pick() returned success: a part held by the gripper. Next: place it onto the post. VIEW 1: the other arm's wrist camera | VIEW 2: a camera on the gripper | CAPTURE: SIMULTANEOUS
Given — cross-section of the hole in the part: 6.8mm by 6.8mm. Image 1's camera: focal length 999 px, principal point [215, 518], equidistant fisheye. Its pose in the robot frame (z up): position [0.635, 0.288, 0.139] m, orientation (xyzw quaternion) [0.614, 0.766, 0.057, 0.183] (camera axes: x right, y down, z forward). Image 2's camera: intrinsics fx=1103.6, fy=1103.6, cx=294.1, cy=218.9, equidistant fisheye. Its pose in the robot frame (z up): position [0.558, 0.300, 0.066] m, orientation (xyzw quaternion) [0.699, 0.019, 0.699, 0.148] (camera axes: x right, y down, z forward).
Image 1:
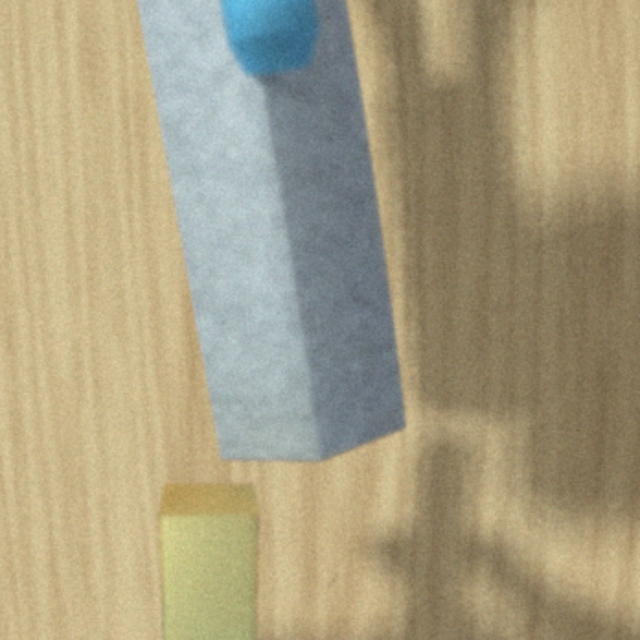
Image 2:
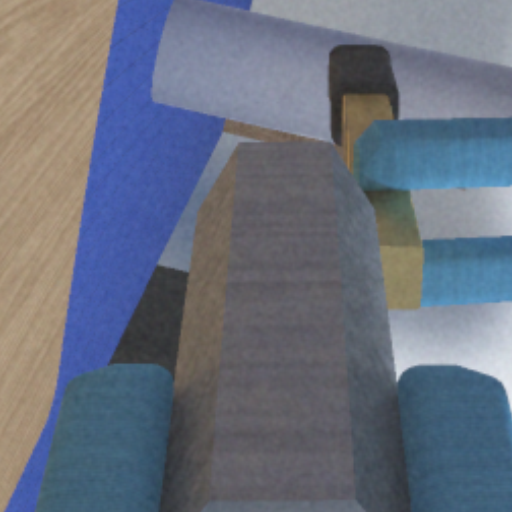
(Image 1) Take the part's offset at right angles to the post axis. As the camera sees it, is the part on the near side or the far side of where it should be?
the far side

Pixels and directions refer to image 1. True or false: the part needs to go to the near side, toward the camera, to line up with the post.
True

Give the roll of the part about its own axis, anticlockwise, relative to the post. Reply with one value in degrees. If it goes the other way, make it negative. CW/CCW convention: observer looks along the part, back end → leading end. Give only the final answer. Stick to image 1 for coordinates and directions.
1

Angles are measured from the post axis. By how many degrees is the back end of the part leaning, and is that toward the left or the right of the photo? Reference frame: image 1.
10°, toward the left.

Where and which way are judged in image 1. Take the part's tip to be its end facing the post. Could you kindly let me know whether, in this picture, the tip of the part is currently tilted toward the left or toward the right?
The tip is tilted toward the right.

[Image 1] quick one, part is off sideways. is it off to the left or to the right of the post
to the right

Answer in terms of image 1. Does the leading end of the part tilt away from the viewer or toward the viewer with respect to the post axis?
away
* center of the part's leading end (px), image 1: [308, 429]
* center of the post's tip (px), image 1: [209, 498]
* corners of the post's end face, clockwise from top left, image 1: [162, 483], [255, 482], [259, 515], [158, 516]
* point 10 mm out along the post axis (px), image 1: [208, 349]
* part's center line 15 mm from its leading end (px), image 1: [277, 230]
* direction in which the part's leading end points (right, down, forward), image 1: [0.17, 0.91, 0.38]
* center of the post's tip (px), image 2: [387, 278]
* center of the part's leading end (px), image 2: [285, 208]
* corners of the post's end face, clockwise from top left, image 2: [354, 245], [424, 246], [420, 309], [352, 308]
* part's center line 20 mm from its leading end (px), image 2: [285, 347]
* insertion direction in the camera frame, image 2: [0.02, -0.36, 0.93]
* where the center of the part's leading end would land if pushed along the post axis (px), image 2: [286, 200]
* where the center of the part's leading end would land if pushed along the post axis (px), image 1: [307, 455]
